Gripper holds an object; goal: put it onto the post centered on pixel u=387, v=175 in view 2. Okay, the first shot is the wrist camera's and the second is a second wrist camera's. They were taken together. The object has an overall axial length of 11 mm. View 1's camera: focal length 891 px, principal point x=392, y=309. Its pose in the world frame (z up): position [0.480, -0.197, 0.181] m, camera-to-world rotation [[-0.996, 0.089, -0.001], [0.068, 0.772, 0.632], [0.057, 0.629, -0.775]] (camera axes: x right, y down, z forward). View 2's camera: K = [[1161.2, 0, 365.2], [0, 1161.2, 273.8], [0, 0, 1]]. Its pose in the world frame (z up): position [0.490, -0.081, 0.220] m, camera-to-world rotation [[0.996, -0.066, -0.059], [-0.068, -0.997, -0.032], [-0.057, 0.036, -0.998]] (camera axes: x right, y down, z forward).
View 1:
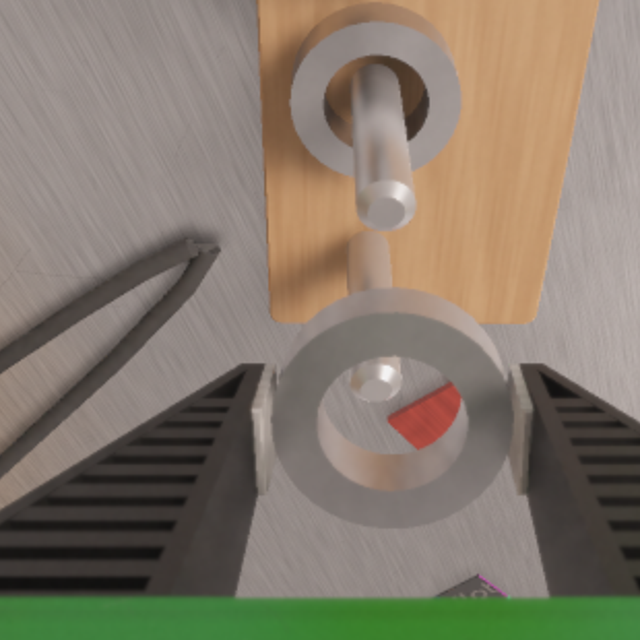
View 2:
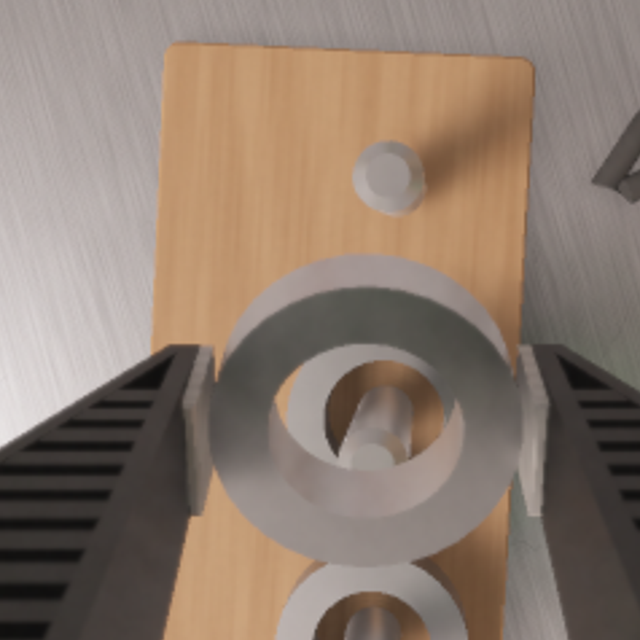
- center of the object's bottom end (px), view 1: x=392, y=393
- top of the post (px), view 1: x=376, y=390
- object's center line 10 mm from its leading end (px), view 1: x=392, y=423
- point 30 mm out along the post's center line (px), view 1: x=383, y=512
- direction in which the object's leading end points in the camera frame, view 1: [0.00, -0.35, 0.94]
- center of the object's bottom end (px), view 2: x=365, y=390
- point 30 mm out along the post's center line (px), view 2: x=378, y=163
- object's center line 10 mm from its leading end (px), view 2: x=365, y=430
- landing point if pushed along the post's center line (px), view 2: x=376, y=363
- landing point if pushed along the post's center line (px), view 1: x=383, y=282

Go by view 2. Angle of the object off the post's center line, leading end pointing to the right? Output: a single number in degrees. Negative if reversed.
-3

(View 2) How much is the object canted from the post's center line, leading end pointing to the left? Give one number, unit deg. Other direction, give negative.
+3

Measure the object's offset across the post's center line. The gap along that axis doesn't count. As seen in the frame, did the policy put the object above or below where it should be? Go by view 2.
Below

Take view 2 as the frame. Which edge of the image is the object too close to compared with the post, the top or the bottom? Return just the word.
bottom

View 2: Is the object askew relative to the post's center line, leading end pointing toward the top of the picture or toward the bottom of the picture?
up

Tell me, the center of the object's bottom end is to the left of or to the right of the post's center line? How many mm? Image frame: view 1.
2.7 mm right

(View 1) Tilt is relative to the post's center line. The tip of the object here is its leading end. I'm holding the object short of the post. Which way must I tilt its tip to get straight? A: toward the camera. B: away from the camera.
A

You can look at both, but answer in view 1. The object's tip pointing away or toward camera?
away

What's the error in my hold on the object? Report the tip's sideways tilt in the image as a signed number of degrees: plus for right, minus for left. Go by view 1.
2°

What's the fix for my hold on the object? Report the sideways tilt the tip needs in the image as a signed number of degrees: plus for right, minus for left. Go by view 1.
-2°
